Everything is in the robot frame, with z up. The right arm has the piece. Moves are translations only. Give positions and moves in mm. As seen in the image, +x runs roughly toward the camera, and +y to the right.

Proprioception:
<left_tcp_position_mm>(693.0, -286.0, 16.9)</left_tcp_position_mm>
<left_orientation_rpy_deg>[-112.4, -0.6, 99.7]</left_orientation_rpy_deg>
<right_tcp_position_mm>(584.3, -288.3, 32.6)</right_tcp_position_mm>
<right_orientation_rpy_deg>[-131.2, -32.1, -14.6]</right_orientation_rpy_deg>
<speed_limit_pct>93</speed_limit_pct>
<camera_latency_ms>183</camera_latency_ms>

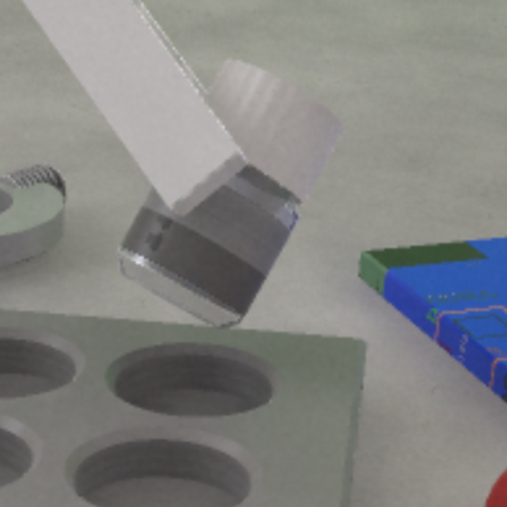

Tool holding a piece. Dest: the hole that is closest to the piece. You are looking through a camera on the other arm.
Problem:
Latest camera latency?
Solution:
183 ms
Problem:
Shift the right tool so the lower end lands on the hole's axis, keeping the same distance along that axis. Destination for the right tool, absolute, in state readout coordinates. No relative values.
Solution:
(588.8, -284.0, 32.6)
